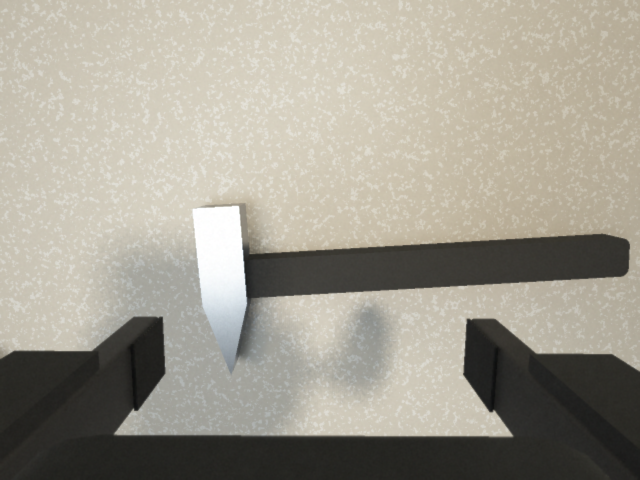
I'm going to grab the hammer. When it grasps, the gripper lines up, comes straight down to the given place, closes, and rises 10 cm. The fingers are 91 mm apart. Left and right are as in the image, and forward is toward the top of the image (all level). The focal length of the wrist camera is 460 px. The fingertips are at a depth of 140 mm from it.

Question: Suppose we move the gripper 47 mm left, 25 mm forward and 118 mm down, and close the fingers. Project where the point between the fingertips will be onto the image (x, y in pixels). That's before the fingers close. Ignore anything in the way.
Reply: (230, 220)

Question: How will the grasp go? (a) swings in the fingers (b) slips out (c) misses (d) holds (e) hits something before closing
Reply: d

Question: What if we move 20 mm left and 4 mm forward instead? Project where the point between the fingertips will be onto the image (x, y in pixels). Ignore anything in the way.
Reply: (249, 332)

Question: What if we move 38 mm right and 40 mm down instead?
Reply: (413, 306)

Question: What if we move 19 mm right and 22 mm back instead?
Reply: (377, 413)

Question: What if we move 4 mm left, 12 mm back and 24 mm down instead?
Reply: (303, 351)

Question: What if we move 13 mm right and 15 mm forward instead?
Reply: (357, 297)

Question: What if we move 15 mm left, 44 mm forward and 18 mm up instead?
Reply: (254, 204)

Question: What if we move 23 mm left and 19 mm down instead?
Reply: (247, 324)
